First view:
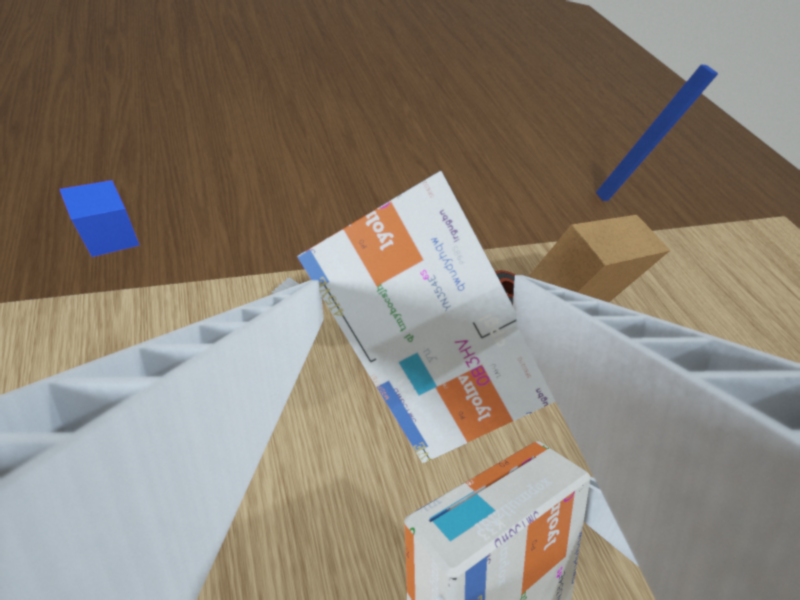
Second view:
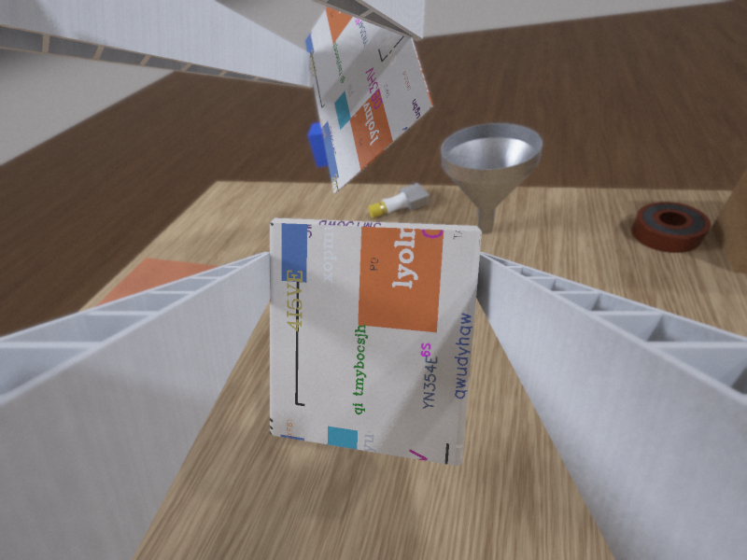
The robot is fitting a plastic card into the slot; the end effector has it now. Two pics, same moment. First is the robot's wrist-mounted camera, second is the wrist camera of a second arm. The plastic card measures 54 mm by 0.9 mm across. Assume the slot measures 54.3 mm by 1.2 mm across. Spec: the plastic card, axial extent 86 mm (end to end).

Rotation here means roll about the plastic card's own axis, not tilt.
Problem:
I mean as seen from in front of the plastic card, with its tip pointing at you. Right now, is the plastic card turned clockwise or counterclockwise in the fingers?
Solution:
counterclockwise
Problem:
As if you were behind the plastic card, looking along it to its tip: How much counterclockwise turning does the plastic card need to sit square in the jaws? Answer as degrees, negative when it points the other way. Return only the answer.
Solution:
2
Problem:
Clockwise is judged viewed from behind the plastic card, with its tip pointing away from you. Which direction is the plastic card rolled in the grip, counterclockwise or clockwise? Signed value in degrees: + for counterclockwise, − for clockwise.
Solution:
-2
